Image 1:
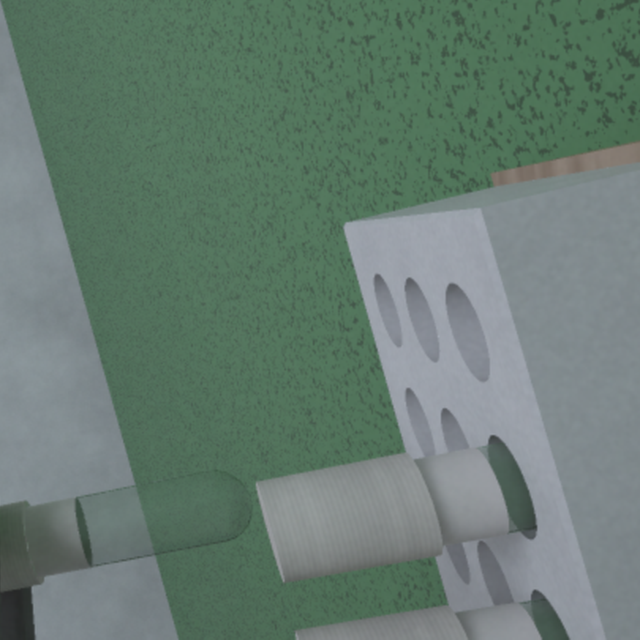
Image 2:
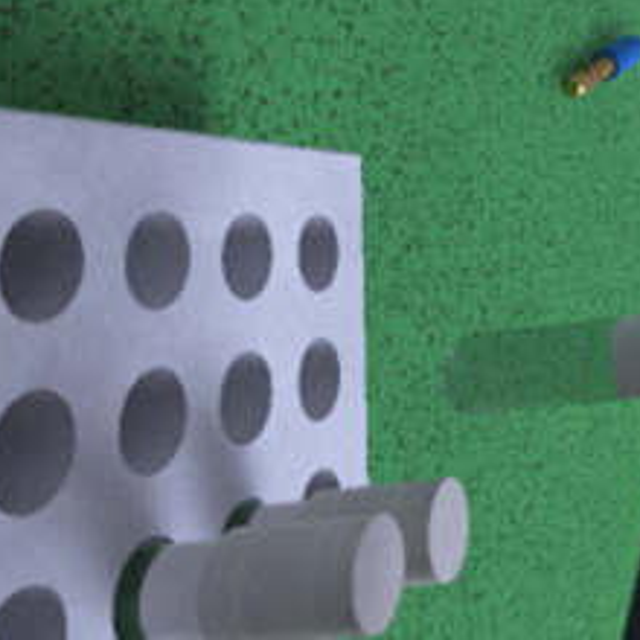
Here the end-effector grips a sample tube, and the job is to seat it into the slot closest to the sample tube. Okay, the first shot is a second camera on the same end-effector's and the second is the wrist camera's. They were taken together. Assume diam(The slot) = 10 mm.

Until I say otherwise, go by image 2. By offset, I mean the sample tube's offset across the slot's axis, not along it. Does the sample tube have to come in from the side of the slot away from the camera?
No

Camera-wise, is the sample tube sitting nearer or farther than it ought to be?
nearer
